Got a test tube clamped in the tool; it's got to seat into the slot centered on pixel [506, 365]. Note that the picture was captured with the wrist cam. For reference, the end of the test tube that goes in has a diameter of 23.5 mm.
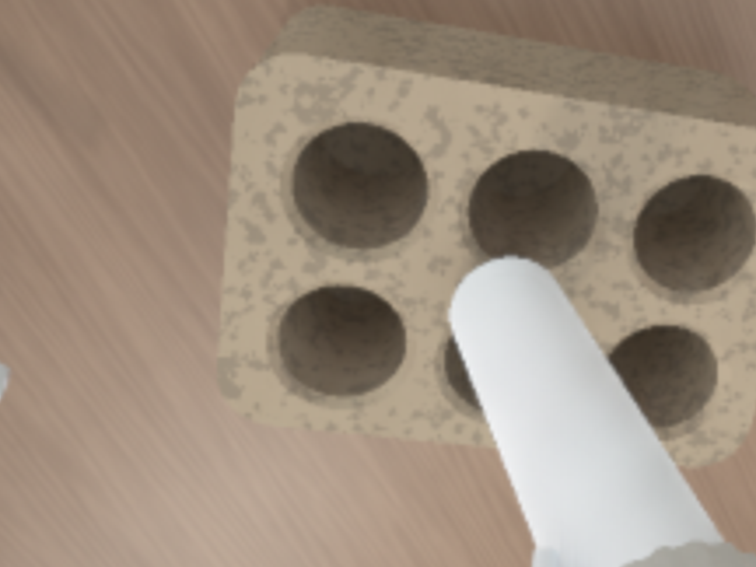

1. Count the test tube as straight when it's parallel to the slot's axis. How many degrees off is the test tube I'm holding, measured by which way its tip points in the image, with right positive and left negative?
-10°
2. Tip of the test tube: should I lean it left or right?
Right.
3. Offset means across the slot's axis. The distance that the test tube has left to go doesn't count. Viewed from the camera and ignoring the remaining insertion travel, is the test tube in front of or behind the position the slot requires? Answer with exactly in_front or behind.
in_front
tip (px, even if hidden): (505, 308)
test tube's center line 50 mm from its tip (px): (572, 437)
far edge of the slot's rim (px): (511, 417)
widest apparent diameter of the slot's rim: 124 px
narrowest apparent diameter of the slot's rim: 108 px
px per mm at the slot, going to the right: 4.7
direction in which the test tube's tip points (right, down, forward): [-0.29, -0.39, 0.87]
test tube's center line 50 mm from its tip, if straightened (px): (519, 442)
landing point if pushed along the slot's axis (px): (505, 304)
